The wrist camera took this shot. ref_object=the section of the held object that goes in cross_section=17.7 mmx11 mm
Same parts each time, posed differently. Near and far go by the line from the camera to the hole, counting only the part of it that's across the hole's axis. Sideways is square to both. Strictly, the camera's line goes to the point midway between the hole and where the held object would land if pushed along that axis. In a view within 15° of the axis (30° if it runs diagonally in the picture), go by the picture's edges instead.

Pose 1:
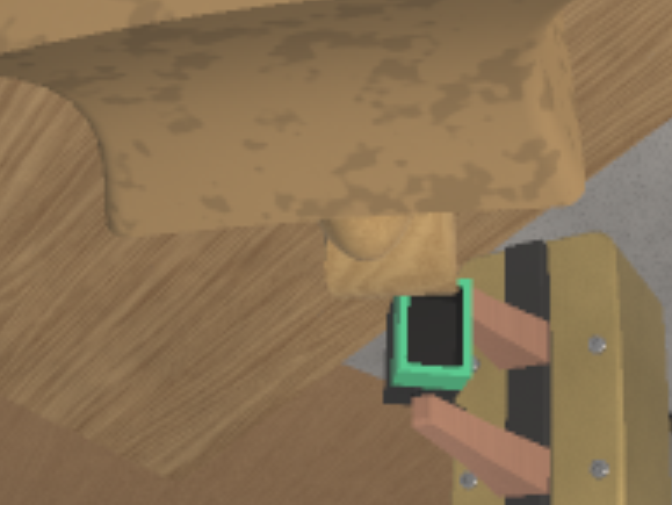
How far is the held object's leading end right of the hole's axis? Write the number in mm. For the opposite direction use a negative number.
-10

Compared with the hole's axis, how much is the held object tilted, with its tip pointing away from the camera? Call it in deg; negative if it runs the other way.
11.2

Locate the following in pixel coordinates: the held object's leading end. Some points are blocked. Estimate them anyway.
(406, 254)

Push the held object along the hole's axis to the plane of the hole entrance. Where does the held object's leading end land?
(385, 314)

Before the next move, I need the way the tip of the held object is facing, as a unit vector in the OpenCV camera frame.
[0.23, 0.15, 0.96]

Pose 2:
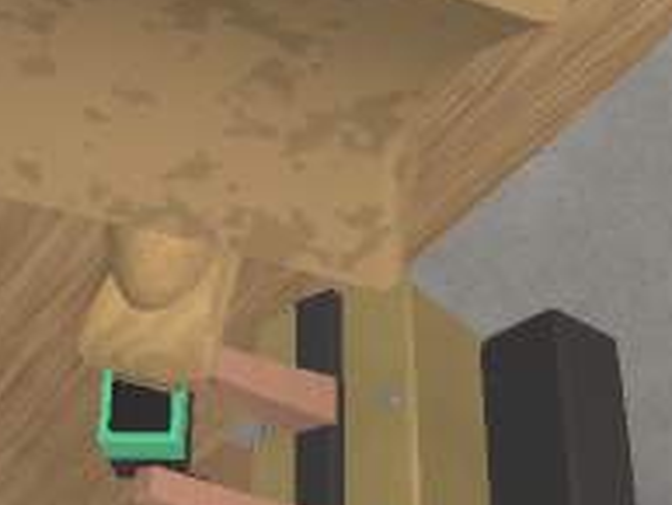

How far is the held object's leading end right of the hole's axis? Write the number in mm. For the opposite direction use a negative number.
5

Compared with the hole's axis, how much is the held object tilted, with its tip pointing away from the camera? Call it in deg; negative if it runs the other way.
3.7

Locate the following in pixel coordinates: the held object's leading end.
(160, 348)

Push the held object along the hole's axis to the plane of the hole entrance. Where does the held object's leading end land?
(169, 385)

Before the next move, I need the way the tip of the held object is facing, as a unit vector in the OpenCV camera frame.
[-0.18, 0.33, 0.93]

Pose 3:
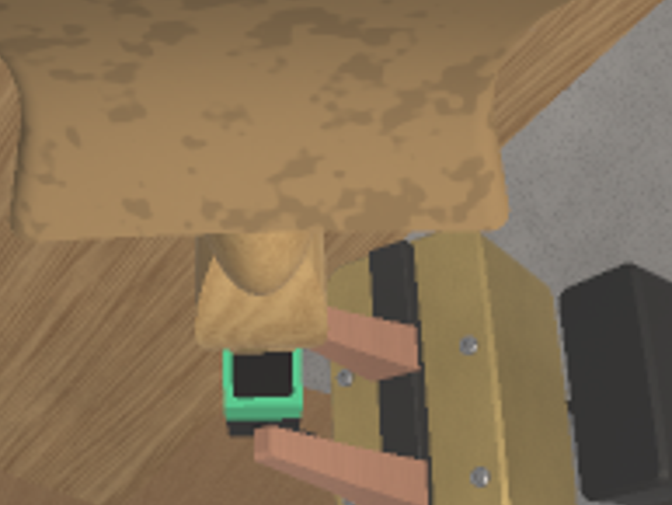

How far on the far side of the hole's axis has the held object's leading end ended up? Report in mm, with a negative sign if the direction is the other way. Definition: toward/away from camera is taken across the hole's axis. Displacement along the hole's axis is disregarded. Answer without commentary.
0

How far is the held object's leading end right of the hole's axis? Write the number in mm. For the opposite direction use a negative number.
0

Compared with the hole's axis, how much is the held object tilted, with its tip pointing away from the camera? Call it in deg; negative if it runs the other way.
0.0

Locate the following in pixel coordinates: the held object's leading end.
(261, 311)

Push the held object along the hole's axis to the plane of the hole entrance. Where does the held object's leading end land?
(262, 351)

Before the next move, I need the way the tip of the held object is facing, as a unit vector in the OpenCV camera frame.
[-0.01, 0.26, 0.97]

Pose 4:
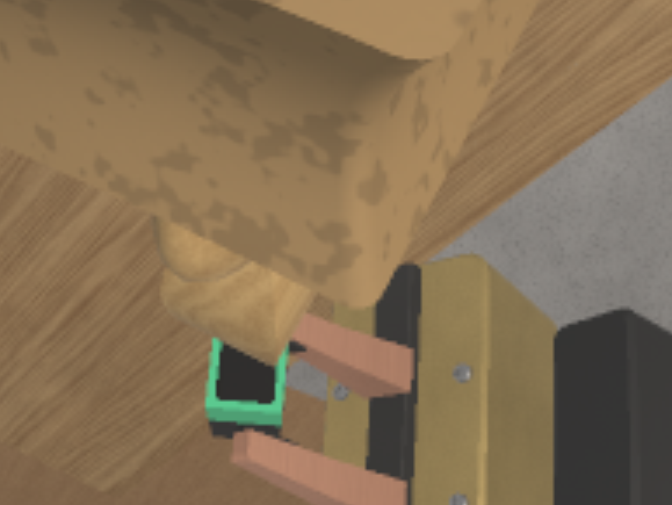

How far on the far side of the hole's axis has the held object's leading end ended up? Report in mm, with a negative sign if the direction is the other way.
-1

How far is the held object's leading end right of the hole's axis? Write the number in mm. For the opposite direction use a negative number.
3

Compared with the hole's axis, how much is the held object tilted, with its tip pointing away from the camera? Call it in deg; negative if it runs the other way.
0.0

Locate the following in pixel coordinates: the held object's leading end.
(264, 315)

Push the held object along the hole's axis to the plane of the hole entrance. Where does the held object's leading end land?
(264, 362)

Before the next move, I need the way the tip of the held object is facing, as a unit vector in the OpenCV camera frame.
[-0.01, 0.26, 0.96]

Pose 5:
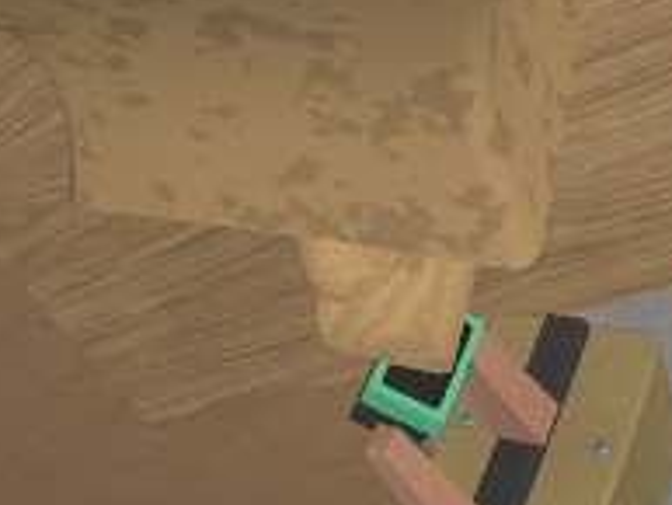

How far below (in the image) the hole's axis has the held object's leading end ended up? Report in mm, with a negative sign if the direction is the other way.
-1

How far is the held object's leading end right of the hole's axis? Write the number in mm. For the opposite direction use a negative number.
-3

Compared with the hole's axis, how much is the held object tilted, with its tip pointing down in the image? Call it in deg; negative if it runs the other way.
3.8

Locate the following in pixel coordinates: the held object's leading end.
(426, 328)

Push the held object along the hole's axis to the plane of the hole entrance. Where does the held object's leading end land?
(410, 350)

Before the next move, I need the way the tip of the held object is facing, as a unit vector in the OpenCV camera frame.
[0.26, 0.29, 0.92]
